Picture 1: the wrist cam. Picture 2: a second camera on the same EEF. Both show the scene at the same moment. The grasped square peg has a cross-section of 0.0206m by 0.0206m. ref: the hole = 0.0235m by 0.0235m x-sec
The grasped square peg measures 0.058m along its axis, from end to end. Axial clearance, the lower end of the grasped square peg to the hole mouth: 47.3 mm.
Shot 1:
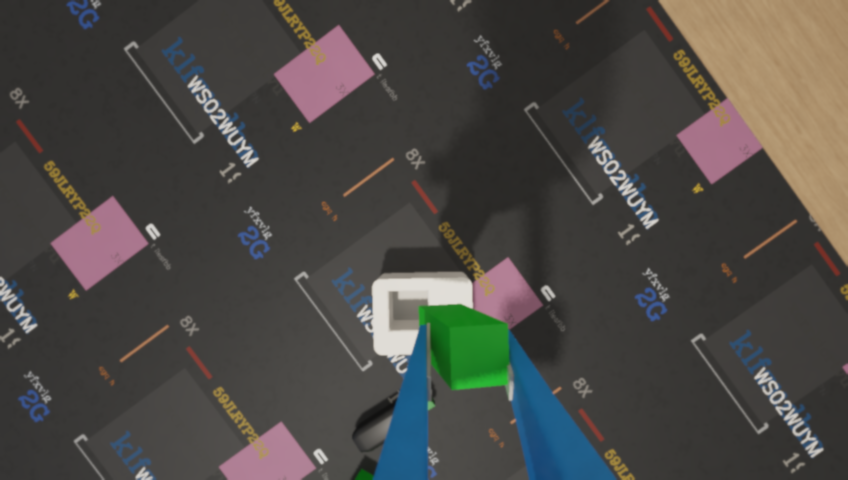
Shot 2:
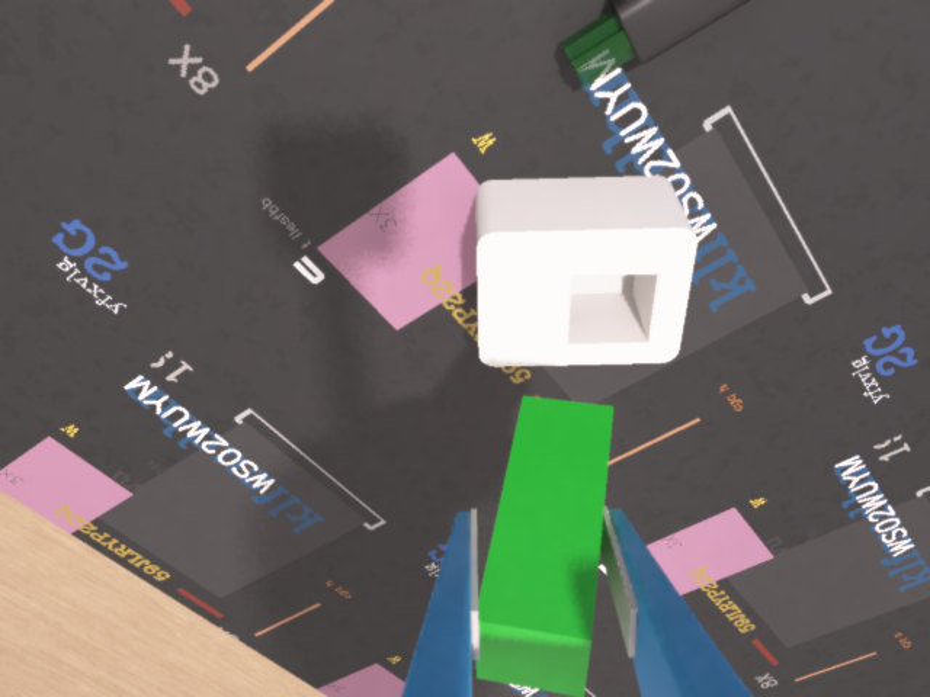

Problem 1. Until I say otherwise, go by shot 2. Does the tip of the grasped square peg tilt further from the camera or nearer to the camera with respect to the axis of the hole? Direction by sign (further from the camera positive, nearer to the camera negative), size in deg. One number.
-1
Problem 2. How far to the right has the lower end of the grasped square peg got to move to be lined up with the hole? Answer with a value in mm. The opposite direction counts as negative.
17.6
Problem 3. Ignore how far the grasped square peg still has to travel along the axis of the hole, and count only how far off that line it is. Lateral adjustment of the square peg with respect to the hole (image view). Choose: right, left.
Right
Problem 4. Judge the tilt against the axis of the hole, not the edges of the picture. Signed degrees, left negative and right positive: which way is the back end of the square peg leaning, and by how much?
-12°
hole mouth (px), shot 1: (408, 310)
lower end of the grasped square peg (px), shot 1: (440, 326)
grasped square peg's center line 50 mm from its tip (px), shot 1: (472, 350)
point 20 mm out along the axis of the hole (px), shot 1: (406, 318)
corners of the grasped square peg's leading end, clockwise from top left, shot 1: (418, 305), (460, 303), (462, 346), (419, 349)
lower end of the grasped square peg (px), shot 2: (565, 432)
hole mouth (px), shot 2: (611, 311)
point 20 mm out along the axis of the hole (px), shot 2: (622, 354)
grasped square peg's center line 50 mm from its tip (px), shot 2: (536, 620)
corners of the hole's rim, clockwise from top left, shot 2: (572, 277), (658, 275), (648, 343), (567, 345)
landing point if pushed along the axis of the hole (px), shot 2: (548, 318)
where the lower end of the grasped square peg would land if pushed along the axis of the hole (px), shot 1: (438, 307)
